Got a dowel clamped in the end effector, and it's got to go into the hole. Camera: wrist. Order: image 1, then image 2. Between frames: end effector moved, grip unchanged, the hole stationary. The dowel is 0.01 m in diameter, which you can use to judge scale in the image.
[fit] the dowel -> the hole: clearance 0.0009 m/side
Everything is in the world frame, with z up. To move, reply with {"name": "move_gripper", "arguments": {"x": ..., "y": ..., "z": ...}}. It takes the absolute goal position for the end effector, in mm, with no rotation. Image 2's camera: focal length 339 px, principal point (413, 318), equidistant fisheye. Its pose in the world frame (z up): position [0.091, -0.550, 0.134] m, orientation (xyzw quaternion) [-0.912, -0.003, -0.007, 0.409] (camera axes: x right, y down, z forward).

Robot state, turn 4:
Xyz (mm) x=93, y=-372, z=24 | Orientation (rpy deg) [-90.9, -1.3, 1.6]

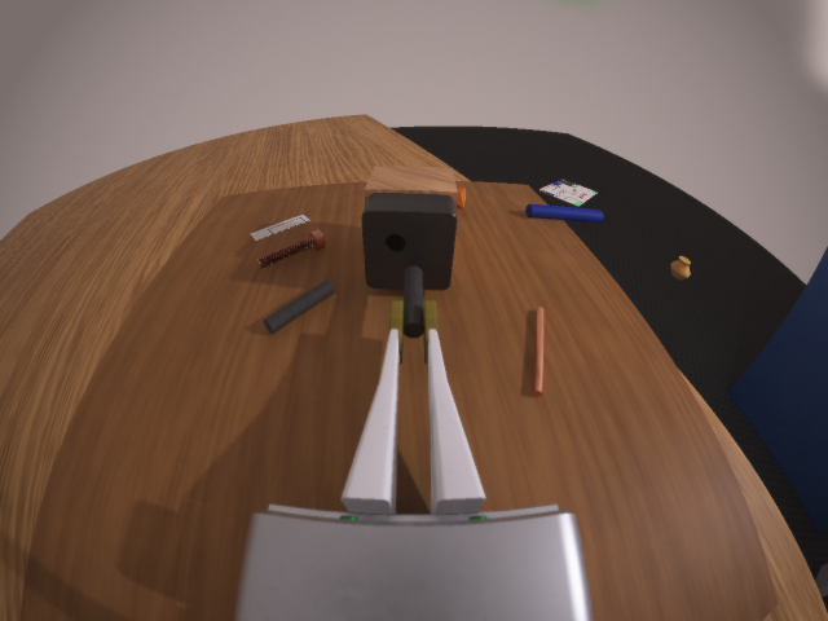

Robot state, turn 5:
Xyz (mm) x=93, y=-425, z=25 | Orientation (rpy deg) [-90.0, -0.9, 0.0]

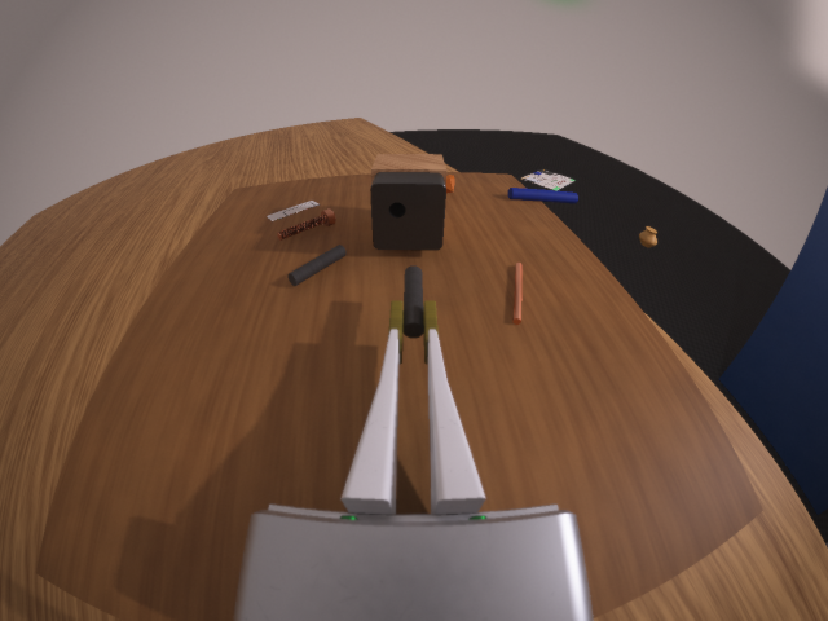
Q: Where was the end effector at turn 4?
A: x=93, y=-372, z=24
